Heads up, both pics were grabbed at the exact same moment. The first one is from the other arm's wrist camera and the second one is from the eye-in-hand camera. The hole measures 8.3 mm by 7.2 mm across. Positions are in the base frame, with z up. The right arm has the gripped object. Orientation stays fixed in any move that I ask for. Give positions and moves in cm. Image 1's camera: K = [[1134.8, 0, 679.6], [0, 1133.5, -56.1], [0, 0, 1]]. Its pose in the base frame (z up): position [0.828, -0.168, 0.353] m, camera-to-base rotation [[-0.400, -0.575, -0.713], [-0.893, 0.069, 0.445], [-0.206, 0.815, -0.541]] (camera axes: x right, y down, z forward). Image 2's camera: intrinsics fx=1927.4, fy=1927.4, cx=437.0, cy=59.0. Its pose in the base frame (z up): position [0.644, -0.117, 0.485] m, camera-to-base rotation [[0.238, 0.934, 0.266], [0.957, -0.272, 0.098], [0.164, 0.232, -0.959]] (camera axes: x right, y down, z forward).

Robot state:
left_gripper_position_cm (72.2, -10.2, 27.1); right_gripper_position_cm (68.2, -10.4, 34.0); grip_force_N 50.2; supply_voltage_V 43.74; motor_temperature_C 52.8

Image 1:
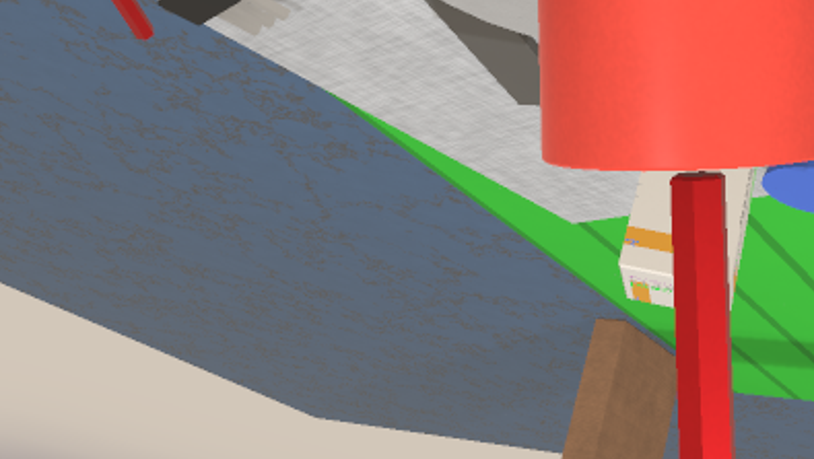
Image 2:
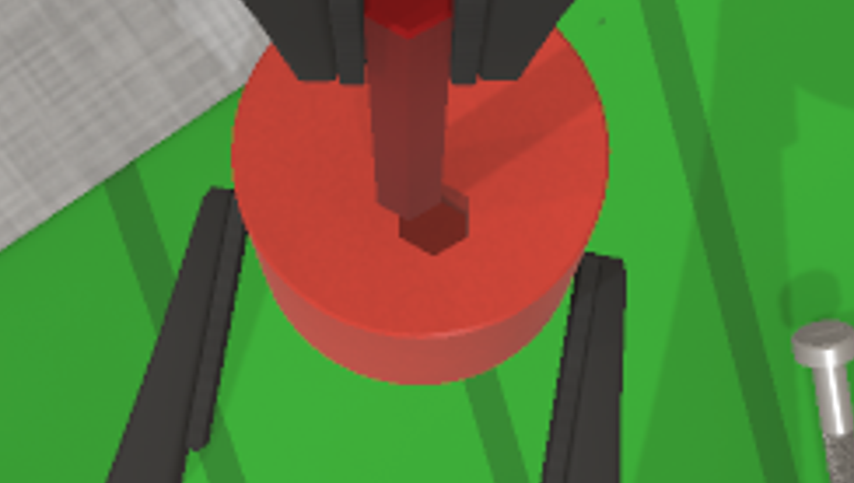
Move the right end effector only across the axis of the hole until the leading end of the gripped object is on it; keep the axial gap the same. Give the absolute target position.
(68.5, -10.2, 34.2)
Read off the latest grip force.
50.2 N
